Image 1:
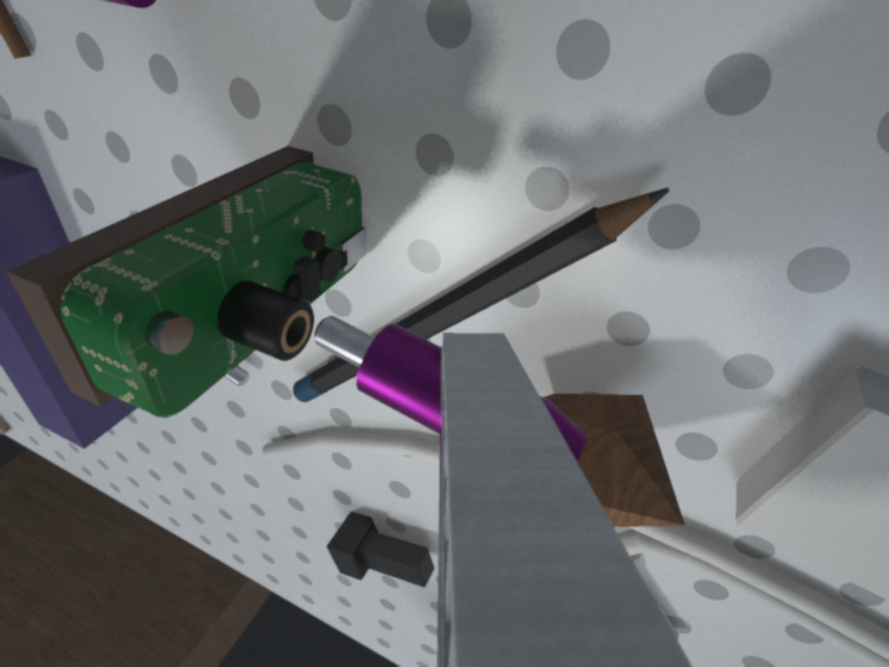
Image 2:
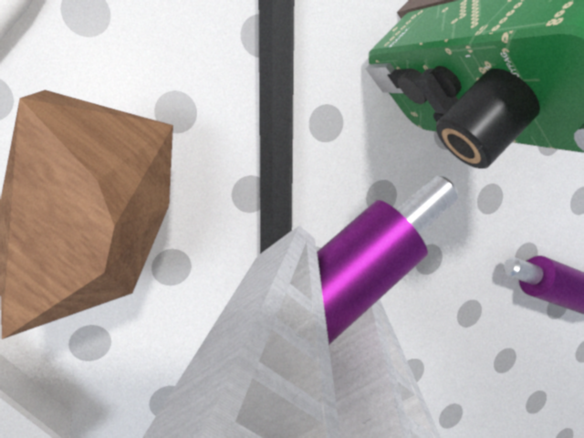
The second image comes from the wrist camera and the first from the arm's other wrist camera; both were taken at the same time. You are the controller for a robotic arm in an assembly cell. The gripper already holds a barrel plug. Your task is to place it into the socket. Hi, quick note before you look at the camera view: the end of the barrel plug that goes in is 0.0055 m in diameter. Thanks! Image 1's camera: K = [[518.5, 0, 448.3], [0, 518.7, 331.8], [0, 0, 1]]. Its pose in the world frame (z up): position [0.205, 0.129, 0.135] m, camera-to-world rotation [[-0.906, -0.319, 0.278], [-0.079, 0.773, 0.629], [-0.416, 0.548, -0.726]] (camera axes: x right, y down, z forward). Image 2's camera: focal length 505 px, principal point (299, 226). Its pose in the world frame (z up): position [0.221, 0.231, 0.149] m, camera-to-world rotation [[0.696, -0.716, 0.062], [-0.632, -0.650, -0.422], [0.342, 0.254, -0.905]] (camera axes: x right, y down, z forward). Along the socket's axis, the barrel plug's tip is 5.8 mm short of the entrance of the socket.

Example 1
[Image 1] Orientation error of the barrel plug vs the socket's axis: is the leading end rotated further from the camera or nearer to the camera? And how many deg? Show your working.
Leading end at (321, 328)
20 mm back along its center line: (426, 382)
If it were straight, that would be at (430, 369)
The difference has a component of 2.2 px further from the camera
At about 1.84 px/mm, that's 2.2 / 1.84 = 1.2 mm
Its back end leans asin(1.2 / 20) = 3° that way, so its leading end points nearer to the camera
Answer: 3 degrees nearer
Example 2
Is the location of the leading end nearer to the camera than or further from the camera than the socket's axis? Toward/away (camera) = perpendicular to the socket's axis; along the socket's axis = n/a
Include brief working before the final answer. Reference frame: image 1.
Image 1: leading end at (321, 328), socket at (296, 331)
Image 2: leading end at (448, 185), socket at (461, 146)
Let g be the gap along the axis, d the offset away from image 1's camera, and s the offset downward in image 1
s ≈ -2.0 mm
In image 1 it looks 3.5 mm out along the axis: 0.85 g + 0.52 d + 0.01 s = 3.5
In image 2 it looks 3.0 mm across the axis (right is positive): -0.98 d - 0.2 s = 3.0
Solving: g = 5.8 mm, d = -2.7 mm
Answer: Nearer
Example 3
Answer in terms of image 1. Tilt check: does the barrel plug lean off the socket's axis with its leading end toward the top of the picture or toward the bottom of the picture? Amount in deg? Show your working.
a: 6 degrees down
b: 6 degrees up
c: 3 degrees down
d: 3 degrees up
Leading end at (321, 328)
20 mm back along its center line: (426, 382)
If it were straight, that would be at (430, 369)
The difference has a component of 13.7 px toward the bottom of the picture
At about 6.47 px/mm, that's 13.7 / 6.47 = 2.1 mm
Its back end leans asin(2.1 / 20) = 6° that way, so its leading end points toward the top of the picture
Answer: b
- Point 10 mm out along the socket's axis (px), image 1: (345, 350)
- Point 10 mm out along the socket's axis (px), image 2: (419, 189)
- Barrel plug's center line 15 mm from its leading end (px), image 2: (382, 244)
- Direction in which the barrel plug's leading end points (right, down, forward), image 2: [0.75, -0.64, 0.14]
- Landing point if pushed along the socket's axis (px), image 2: (472, 160)
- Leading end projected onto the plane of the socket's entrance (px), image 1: (292, 317)
